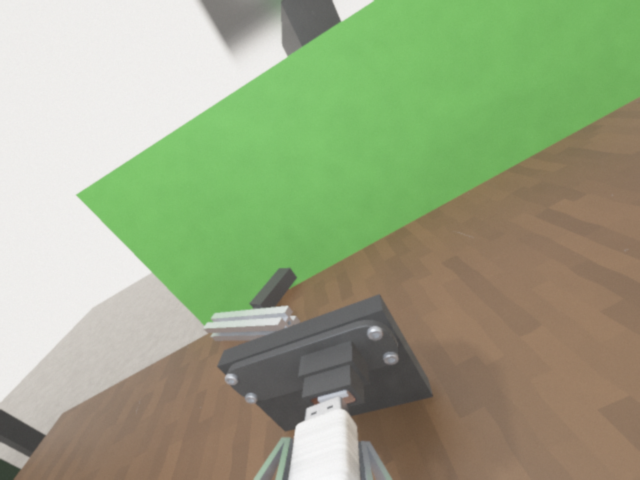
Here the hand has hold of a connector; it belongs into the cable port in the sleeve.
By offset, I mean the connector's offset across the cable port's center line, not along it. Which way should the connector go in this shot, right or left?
It should go right.

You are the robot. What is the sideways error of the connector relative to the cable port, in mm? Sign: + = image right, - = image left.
-2.3 mm

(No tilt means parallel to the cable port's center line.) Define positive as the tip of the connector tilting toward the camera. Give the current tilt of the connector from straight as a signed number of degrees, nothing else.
-11

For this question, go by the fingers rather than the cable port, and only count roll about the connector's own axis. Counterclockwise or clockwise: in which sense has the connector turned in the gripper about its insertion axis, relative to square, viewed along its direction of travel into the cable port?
Counterclockwise
